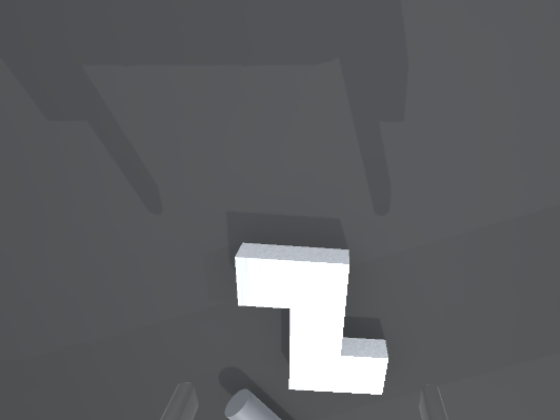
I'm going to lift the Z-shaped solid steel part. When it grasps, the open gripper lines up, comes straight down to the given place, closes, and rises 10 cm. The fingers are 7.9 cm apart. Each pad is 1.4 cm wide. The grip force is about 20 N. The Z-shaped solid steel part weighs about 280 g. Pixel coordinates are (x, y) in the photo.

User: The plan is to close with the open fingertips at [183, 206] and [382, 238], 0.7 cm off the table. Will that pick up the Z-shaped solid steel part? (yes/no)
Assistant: no
